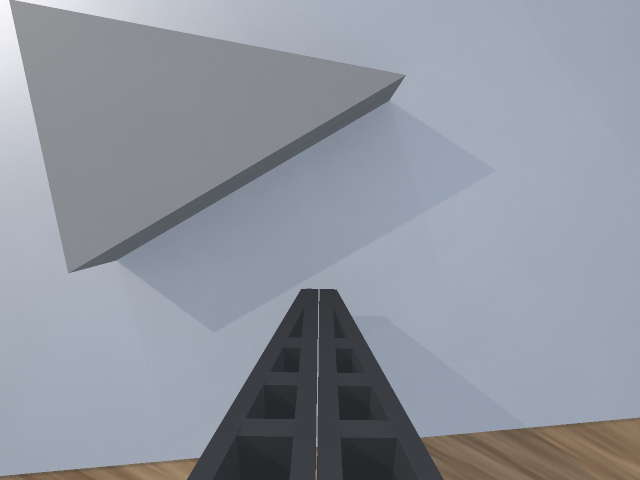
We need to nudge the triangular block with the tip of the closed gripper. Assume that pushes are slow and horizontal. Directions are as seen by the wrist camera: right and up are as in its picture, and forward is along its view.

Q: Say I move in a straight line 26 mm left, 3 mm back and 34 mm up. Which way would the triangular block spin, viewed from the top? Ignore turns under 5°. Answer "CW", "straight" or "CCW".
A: straight
